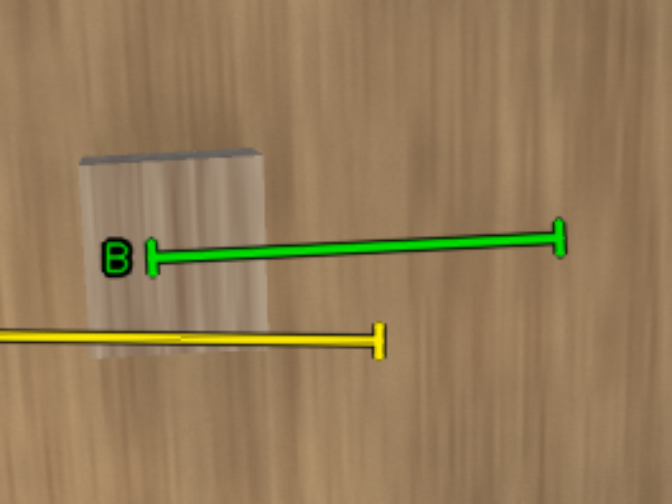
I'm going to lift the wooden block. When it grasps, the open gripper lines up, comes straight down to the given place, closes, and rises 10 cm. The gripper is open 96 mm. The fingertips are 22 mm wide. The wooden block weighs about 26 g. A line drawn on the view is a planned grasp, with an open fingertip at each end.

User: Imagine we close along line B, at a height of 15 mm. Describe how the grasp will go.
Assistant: A finger hits the wooden block on the way in.
